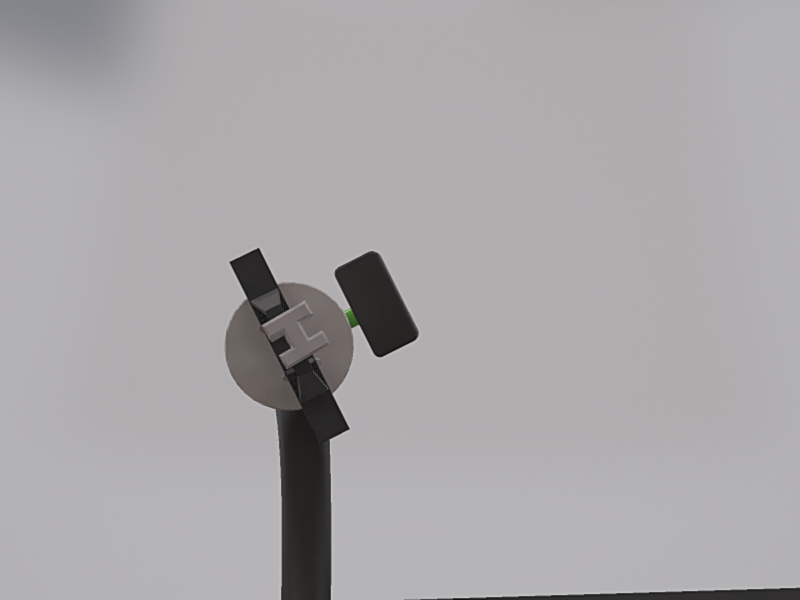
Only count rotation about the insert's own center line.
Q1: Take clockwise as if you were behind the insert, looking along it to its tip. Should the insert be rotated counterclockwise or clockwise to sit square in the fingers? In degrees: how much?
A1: 4° counterclockwise
